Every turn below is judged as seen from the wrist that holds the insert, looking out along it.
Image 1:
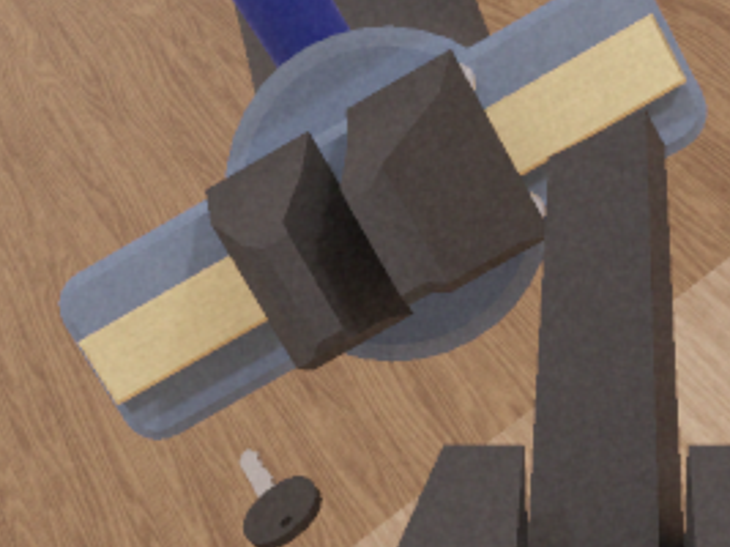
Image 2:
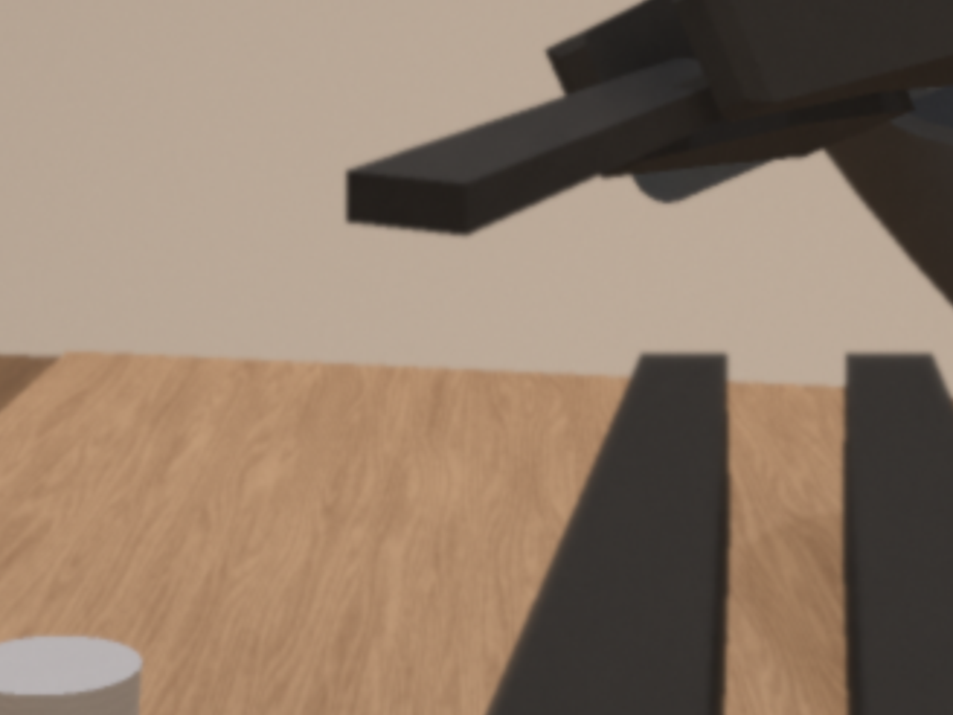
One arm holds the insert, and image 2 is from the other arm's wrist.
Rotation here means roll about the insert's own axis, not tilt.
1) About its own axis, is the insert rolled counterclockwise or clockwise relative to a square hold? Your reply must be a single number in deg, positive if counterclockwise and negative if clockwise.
+27
